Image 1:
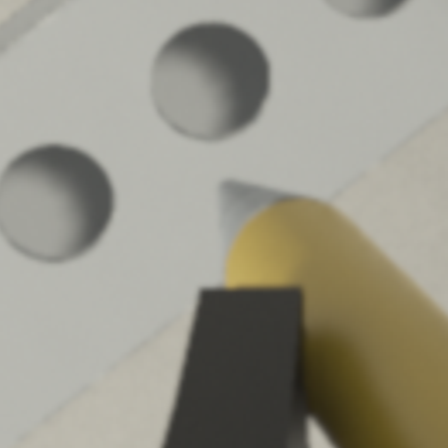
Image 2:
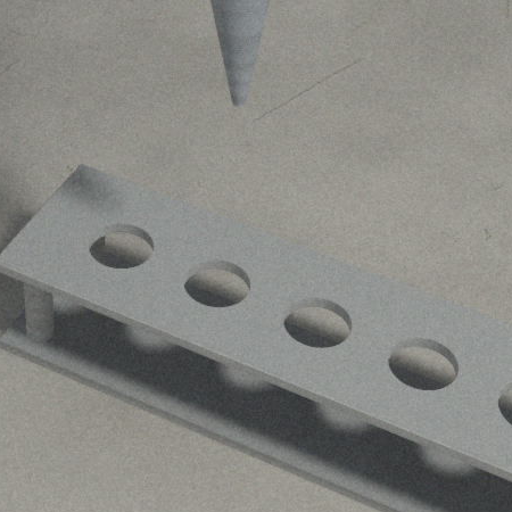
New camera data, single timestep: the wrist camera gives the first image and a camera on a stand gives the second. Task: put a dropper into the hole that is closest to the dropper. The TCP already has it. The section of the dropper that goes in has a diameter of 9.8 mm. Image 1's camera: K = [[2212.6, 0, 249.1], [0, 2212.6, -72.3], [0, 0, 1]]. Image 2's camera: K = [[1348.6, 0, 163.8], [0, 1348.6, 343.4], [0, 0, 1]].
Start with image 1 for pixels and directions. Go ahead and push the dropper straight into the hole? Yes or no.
No. Swing the dropper's rear end 10 deg left, pivoting on its tip. Shift the dropper 0.9 mm toward the top of the picture. Then guide it straight in.
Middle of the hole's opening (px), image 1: [211, 81]
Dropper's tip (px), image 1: [229, 191]
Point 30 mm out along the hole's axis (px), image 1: [224, 157]
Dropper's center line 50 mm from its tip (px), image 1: [432, 427]
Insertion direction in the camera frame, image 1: [-0.05, -0.13, 0.99]
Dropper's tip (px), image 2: [239, 103]
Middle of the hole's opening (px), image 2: [217, 283]
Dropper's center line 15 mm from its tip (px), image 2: [239, 8]
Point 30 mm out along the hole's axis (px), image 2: [230, 143]
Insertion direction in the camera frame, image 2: [-0.04, 0.68, 0.74]
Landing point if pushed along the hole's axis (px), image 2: [221, 281]
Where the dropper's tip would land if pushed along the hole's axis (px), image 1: [211, 91]
